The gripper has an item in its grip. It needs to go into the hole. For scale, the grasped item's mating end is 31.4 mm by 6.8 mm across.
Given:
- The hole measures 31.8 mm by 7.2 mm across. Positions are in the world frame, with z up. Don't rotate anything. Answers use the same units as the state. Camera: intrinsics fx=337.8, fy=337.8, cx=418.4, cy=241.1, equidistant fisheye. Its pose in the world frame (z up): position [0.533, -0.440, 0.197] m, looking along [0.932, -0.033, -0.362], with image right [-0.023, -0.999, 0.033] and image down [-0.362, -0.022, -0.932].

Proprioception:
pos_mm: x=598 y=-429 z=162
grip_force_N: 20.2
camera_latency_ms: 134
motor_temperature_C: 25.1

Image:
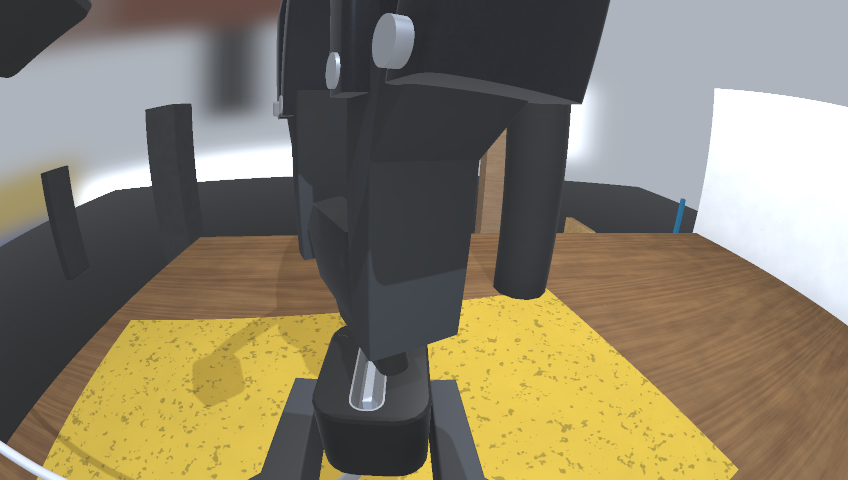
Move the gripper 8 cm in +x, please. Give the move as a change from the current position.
x=80 y=0 z=0
